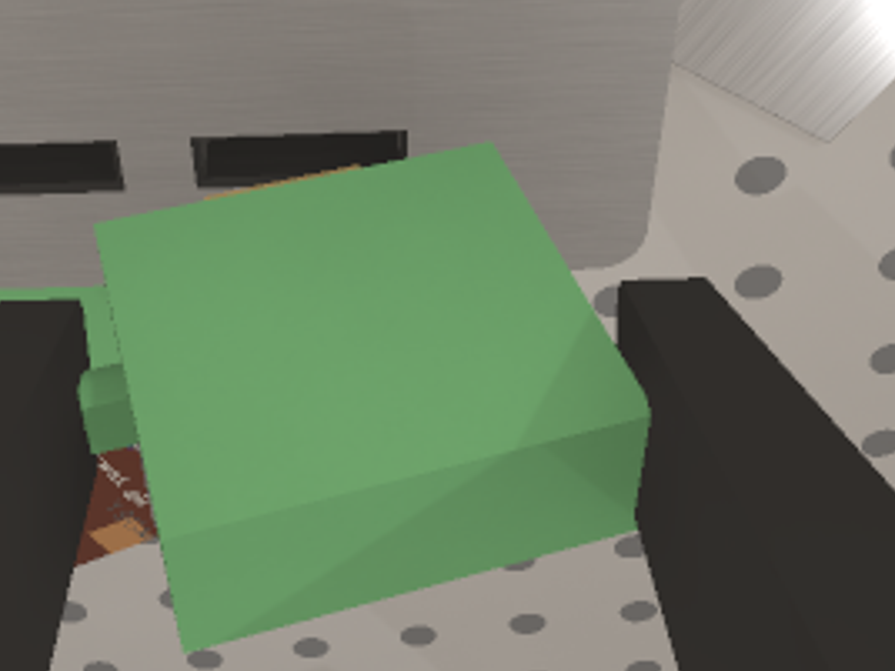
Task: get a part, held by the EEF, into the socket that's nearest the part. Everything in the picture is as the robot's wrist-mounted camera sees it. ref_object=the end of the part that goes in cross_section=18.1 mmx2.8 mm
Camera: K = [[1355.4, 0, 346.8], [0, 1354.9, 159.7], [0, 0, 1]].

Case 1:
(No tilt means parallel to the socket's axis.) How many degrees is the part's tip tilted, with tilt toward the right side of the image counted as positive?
-15.1°
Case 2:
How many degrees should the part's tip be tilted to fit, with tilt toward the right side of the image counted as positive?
15.1°
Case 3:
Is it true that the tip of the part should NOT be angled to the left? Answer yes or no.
yes
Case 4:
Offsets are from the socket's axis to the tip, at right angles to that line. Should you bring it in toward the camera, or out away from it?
Out away from it
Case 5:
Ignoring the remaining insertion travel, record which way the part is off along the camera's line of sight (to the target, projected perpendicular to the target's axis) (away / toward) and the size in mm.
Toward, 2.1 mm
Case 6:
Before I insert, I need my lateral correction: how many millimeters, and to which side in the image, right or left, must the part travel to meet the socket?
1.7 mm, right
